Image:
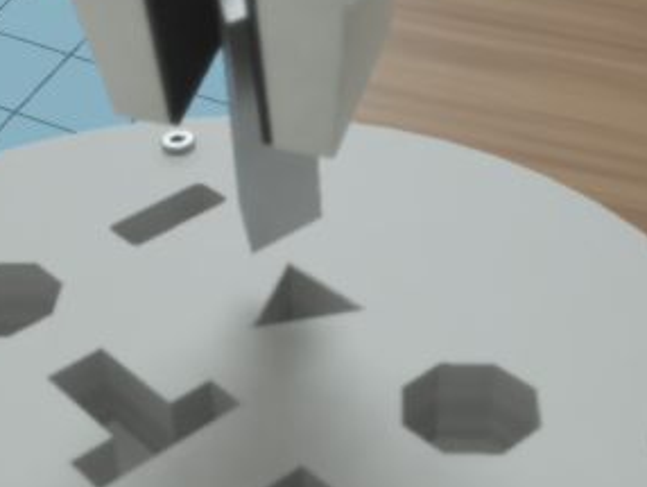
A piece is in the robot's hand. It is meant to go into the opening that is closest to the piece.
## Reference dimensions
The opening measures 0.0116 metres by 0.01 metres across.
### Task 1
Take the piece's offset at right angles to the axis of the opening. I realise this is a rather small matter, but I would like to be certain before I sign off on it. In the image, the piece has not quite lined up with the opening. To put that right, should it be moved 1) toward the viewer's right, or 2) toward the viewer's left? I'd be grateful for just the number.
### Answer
1

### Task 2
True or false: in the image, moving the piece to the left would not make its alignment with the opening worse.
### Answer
False

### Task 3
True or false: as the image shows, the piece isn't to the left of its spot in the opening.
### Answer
False

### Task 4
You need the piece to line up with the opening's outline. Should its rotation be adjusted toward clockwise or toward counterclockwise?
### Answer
It should be adjusted toward clockwise.

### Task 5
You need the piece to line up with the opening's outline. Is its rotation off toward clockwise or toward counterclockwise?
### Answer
It's off toward counterclockwise.

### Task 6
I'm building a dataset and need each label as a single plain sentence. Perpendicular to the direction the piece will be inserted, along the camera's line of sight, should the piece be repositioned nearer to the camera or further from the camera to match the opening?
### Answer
It should be repositioned nearer to the camera.

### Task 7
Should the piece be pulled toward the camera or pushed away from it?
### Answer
pulled

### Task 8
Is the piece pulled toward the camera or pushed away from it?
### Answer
pushed
